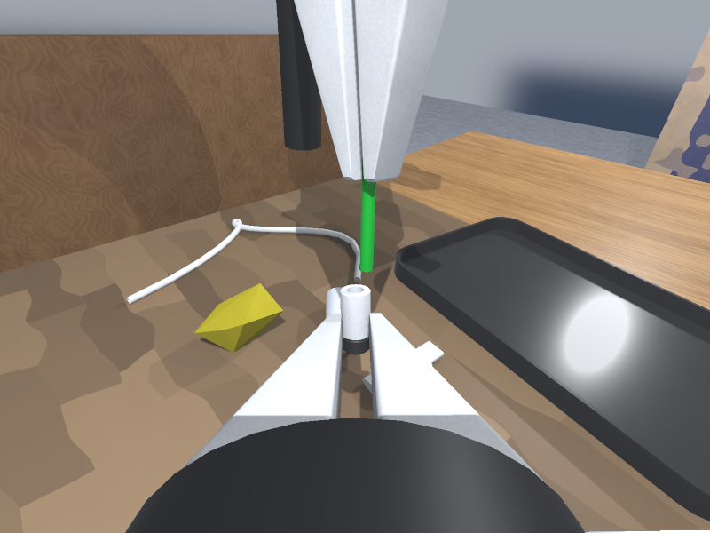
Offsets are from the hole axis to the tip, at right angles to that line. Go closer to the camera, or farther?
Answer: Closer.
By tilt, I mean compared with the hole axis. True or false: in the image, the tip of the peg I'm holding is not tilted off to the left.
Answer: False
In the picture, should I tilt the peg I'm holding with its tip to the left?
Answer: No
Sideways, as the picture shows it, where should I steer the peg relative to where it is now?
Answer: Further left
